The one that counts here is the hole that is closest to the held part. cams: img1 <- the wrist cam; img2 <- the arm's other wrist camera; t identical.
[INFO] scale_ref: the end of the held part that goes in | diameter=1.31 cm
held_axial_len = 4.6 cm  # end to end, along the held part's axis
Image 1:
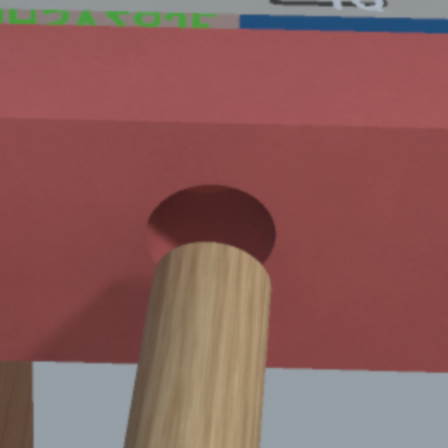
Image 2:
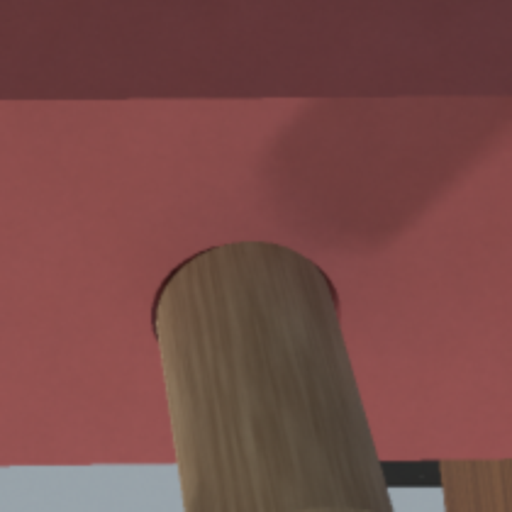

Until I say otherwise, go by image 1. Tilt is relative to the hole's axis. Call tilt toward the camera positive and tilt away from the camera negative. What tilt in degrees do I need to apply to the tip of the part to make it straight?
-5°

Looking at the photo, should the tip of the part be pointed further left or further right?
It should be pointed further left.

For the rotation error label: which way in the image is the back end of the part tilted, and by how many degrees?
Left, 7°

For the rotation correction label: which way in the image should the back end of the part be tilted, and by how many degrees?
Right, 7°

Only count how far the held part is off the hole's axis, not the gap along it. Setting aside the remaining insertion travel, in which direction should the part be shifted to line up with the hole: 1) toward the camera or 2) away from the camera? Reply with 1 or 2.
1
